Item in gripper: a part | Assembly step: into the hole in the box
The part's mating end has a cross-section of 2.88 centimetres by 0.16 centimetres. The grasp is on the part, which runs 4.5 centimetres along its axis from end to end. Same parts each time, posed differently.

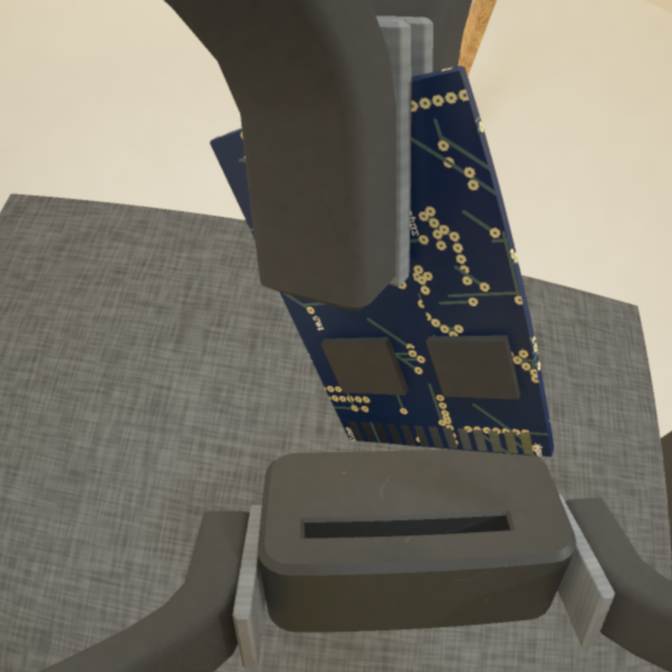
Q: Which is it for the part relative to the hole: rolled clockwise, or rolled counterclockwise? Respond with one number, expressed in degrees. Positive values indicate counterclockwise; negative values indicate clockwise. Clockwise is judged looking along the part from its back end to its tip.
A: -30

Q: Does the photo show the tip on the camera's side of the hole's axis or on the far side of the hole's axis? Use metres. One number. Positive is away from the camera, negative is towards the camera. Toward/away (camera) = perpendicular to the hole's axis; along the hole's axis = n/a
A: +0.001

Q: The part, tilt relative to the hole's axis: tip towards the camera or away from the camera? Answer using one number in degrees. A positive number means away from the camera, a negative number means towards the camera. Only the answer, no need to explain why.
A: +5

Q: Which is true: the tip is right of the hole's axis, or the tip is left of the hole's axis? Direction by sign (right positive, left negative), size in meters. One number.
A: +0.004
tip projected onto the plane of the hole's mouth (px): (433, 522)

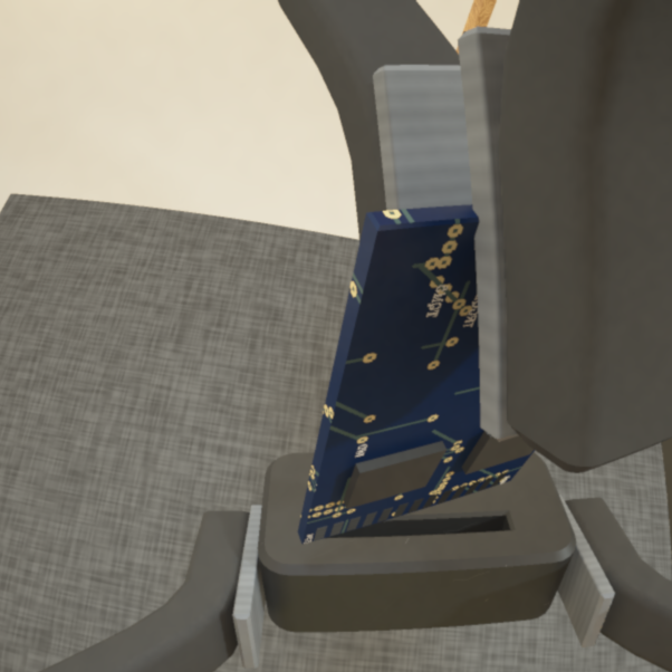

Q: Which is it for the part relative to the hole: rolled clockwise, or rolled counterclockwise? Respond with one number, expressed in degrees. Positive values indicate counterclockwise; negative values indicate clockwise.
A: +20

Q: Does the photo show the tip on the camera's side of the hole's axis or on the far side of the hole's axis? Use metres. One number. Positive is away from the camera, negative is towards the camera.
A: -0.007

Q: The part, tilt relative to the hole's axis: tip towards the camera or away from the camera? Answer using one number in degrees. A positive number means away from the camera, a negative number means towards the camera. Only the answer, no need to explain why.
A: +17
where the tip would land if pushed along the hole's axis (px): (404, 564)

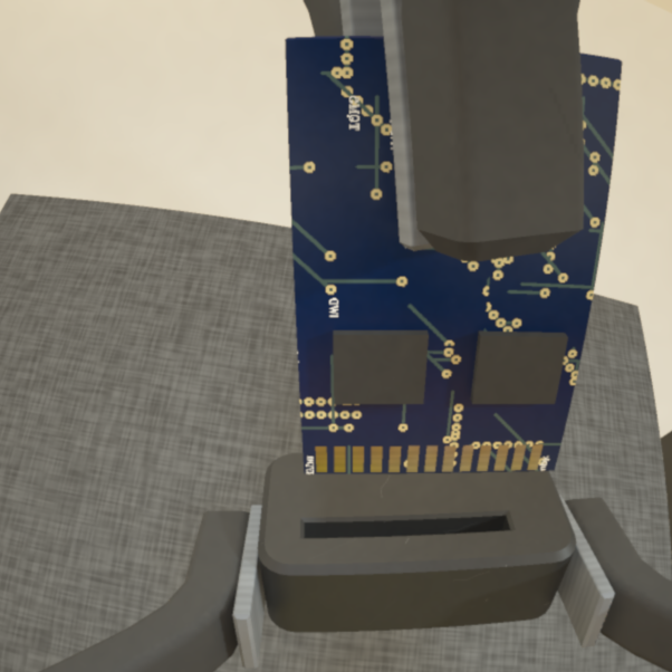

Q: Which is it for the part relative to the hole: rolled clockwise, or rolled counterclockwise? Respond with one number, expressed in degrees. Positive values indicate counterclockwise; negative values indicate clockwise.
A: -2

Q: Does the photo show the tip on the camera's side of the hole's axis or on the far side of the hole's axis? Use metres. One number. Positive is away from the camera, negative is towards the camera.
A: -0.008

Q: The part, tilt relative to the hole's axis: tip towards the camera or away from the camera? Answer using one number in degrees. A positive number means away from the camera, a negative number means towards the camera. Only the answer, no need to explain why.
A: -3

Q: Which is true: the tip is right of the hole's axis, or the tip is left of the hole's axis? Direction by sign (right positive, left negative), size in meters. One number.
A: +0.002
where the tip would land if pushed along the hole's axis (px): (417, 571)

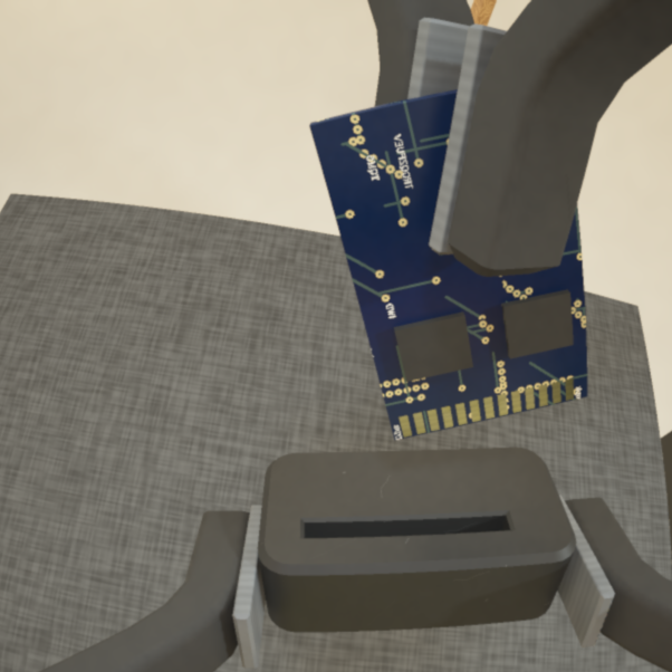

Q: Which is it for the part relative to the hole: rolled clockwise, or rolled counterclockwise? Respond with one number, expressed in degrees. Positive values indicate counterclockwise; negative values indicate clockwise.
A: 0

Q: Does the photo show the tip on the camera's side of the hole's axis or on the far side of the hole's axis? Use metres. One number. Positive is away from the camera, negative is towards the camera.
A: +0.011

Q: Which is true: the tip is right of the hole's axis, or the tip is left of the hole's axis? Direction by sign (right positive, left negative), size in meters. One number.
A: +0.009
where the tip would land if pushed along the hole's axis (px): (478, 485)

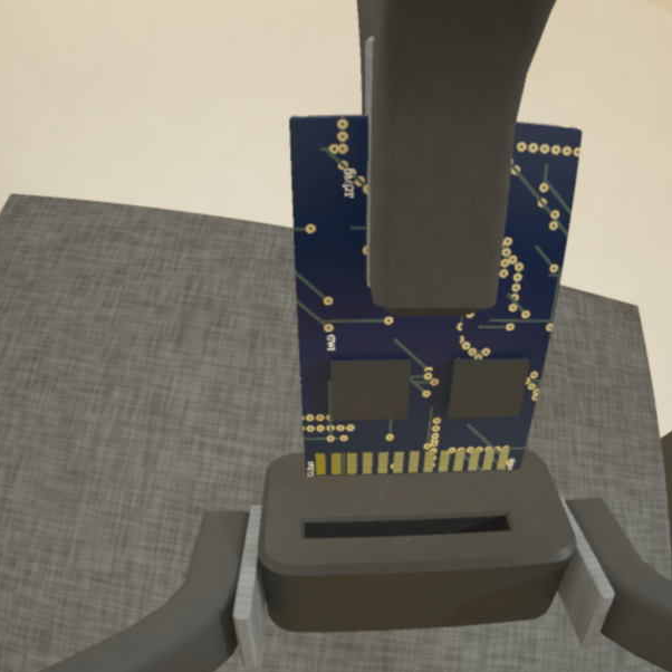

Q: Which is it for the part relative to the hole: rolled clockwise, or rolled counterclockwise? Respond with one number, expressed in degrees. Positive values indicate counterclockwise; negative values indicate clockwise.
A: 0

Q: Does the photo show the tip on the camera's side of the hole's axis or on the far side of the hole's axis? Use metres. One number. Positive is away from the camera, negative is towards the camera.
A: 0.000

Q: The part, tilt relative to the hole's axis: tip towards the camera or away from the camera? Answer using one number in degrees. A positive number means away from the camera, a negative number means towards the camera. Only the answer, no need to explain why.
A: 0

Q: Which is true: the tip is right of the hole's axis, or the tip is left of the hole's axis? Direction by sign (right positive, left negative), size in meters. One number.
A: 0.000
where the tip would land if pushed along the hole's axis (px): (408, 525)

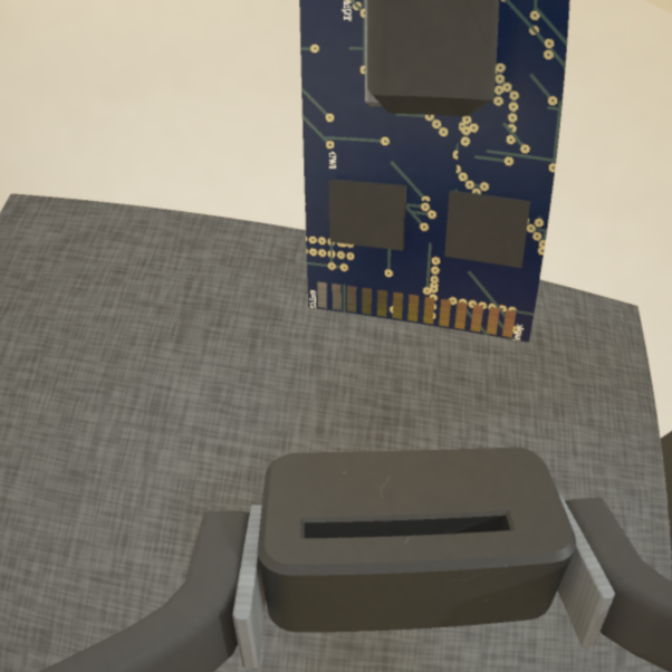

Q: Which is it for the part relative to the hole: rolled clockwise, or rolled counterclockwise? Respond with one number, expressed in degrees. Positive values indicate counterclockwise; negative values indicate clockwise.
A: -20

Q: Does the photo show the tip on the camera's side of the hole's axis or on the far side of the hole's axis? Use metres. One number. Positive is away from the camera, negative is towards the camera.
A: +0.008

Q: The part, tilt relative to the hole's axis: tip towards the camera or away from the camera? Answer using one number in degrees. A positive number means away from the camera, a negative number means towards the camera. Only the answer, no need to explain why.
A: 0

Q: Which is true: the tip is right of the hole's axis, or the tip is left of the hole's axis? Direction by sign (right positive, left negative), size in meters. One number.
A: -0.001
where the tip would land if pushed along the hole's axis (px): (403, 484)

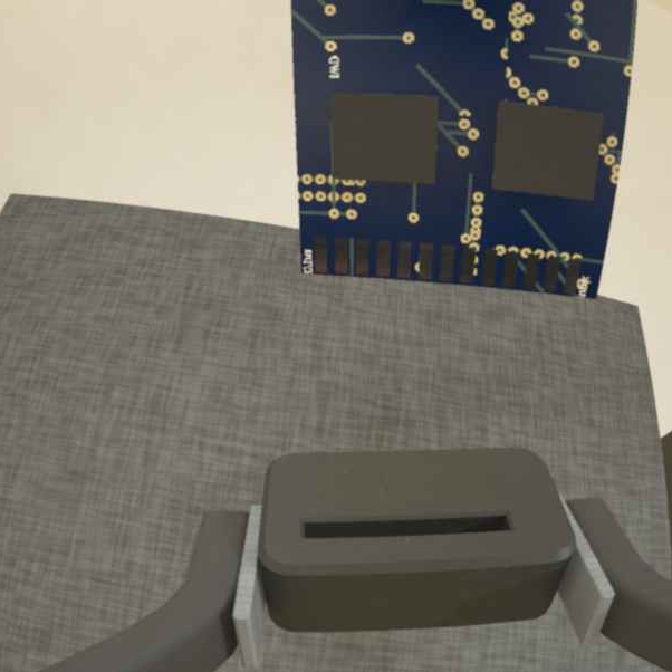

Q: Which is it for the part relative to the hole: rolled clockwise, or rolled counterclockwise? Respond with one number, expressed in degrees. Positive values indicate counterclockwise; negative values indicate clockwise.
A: -12

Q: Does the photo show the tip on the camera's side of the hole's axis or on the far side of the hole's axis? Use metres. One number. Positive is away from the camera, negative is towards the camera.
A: -0.006

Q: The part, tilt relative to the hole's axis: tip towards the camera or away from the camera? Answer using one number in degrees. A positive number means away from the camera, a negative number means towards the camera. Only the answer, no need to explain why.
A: 0

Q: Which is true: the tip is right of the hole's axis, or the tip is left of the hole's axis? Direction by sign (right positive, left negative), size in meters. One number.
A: +0.002
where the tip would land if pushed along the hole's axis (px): (418, 556)

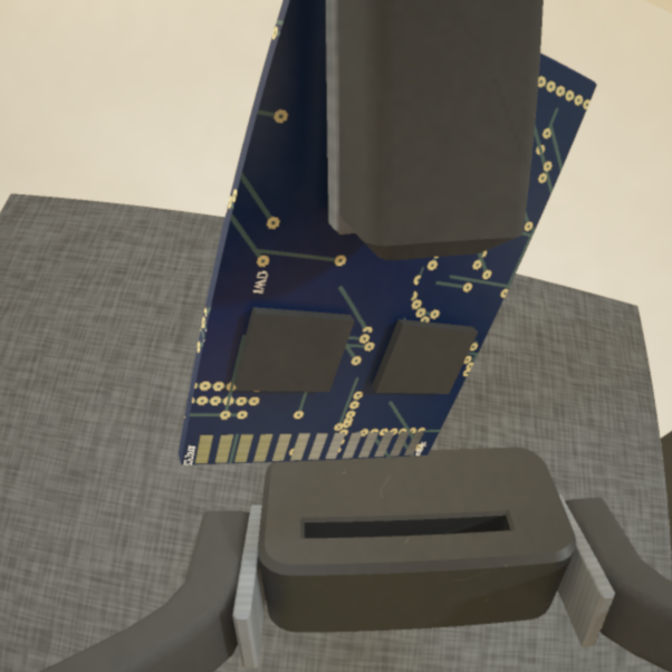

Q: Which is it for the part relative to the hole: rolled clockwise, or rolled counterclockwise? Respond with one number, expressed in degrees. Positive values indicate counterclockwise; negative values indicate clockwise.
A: +21

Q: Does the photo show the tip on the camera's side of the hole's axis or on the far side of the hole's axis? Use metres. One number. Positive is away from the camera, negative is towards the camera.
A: -0.011

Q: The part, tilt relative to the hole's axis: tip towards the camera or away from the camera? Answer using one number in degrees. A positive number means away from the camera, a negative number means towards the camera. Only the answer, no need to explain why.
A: -2

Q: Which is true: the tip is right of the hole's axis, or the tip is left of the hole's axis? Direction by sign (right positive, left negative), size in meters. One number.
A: -0.012
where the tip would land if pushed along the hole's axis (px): (319, 582)
